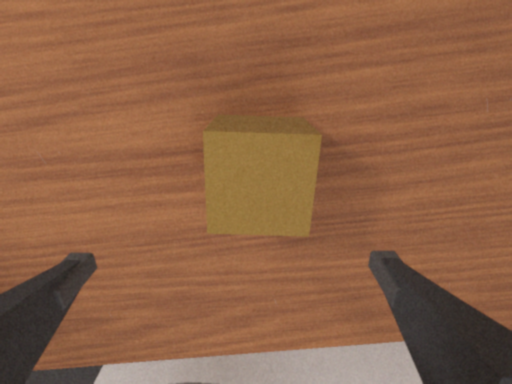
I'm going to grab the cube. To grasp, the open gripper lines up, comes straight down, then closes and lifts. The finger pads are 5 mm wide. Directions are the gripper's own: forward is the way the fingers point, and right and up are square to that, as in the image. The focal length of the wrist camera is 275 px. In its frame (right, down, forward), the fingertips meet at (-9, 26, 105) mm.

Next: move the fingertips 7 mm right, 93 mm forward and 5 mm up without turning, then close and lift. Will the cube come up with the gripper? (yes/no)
yes

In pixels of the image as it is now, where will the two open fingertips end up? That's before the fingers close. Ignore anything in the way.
(177, 169) and (329, 168)

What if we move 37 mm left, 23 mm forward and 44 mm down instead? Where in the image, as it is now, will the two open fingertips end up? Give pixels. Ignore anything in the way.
(69, 301) and (267, 300)

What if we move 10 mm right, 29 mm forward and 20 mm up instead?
(141, 182) and (372, 180)

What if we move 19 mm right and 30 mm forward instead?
(167, 221) and (383, 219)

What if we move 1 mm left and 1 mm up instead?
(93, 258) and (366, 256)

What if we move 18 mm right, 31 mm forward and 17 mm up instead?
(162, 188) and (387, 186)

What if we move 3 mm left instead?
(89, 260) and (361, 258)

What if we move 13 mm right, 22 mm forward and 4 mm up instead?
(150, 222) and (381, 220)

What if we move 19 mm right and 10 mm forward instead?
(154, 245) and (406, 243)
